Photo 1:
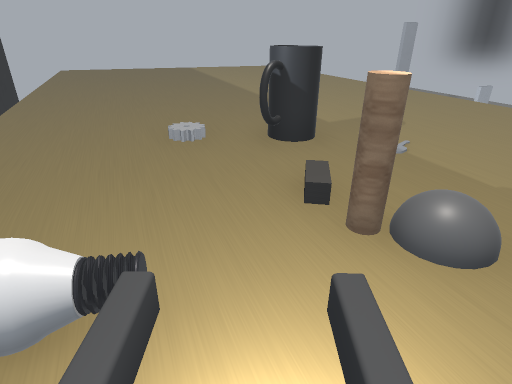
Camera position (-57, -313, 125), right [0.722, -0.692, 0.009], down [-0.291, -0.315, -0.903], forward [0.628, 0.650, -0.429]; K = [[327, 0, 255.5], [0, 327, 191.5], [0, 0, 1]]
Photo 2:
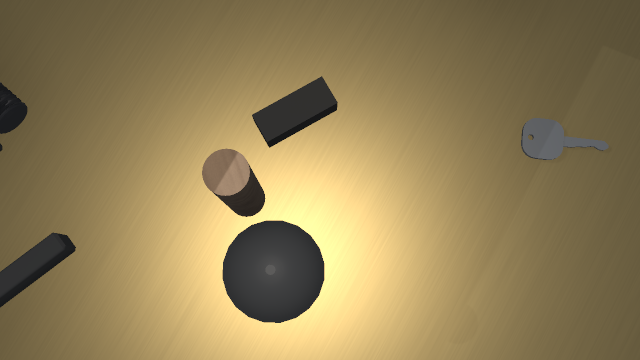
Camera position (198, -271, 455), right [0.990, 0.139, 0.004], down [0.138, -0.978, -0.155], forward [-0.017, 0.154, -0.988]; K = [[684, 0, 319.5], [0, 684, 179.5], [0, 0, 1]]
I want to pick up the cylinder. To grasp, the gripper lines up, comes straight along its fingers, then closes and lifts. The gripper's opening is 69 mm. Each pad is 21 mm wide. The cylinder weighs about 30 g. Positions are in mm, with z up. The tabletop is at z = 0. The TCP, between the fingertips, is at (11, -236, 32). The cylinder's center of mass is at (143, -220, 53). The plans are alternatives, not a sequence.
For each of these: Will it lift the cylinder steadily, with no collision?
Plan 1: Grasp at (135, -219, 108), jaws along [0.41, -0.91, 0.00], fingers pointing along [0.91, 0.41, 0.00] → No.
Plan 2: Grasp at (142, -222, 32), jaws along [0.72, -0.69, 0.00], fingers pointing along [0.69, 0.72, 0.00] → No.
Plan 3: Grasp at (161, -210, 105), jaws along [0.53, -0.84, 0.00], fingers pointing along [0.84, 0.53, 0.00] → Yes.
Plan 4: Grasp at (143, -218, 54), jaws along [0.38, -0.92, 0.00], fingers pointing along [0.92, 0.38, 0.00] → Yes.
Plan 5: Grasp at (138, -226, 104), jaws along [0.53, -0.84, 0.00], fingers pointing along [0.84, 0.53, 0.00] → No.
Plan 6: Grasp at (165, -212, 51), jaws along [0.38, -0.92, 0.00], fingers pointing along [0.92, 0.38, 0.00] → Yes.
